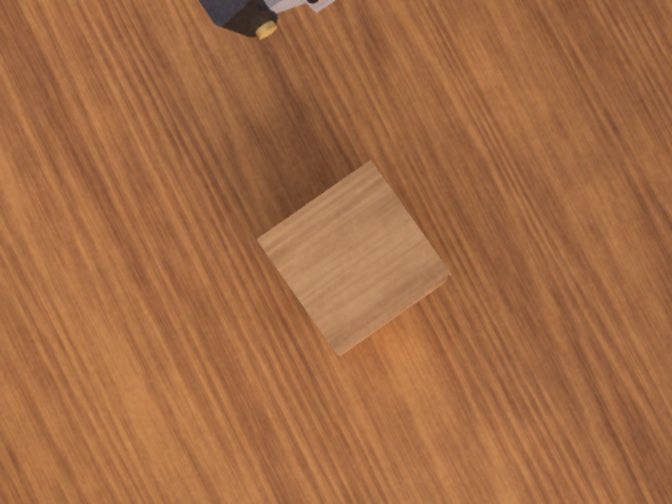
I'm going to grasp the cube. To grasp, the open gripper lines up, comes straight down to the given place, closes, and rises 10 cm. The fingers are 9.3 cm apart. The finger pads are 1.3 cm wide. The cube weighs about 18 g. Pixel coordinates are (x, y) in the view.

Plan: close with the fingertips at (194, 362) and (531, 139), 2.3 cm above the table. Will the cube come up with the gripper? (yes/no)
yes
